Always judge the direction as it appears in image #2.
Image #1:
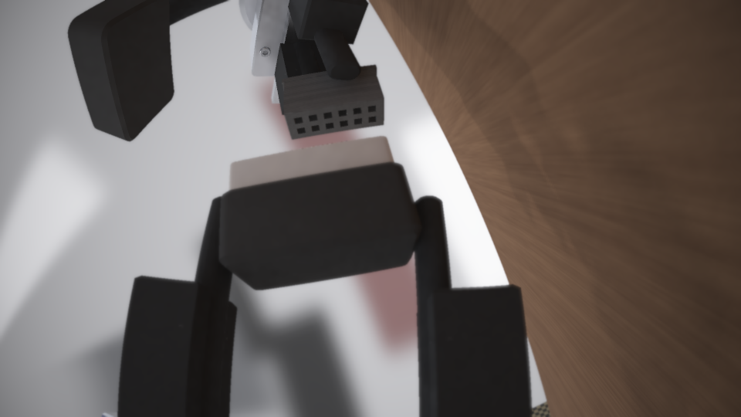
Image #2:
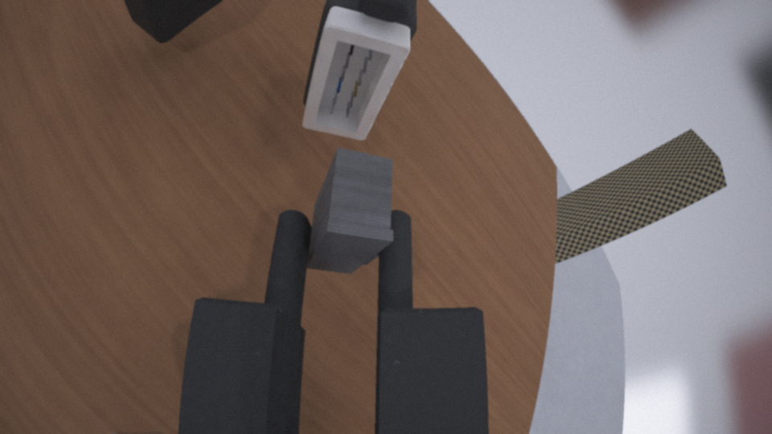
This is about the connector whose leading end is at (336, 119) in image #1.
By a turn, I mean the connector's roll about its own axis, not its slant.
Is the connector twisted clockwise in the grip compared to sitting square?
yes

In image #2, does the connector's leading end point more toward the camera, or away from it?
away
